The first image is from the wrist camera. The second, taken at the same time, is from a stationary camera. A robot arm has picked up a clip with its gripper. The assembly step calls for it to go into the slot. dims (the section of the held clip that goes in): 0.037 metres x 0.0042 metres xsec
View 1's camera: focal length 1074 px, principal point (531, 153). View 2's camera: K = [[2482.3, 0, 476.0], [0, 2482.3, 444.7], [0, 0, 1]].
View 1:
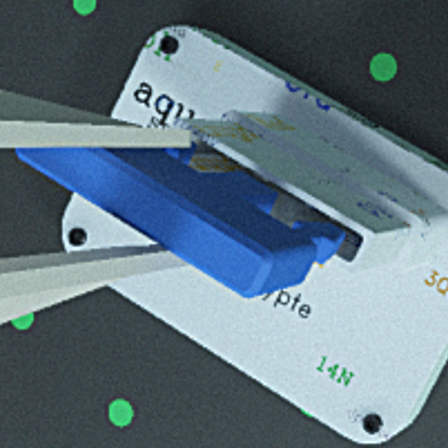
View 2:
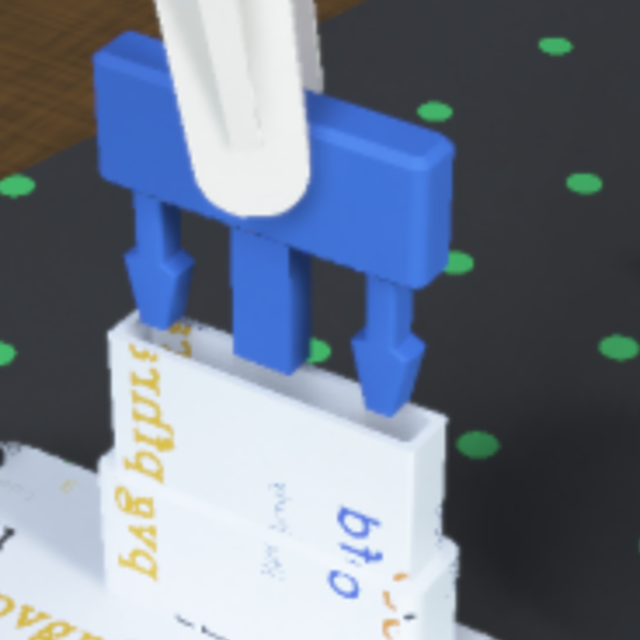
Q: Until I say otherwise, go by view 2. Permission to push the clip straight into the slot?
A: Yes. It's lined up and straight, so push it straight in.
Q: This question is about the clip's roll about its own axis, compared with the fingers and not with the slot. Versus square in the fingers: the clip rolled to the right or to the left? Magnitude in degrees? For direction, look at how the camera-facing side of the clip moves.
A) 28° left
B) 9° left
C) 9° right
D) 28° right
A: A
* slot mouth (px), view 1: (263, 194)
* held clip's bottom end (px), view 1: (256, 193)
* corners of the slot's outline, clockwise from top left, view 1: (178, 126), (365, 237), (351, 264), (165, 152)
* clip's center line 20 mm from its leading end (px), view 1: (191, 198)
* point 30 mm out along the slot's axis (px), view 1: (162, 201)
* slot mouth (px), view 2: (274, 375)
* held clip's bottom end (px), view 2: (272, 359)
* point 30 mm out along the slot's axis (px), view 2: (272, 142)
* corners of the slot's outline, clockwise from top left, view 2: (121, 332), (147, 310), (433, 419), (409, 444)
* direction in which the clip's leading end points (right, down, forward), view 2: [-0.04, 0.79, 0.62]
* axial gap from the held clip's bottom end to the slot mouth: 2 mm
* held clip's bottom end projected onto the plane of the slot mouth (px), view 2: (272, 374)
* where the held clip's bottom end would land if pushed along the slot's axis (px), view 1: (262, 193)
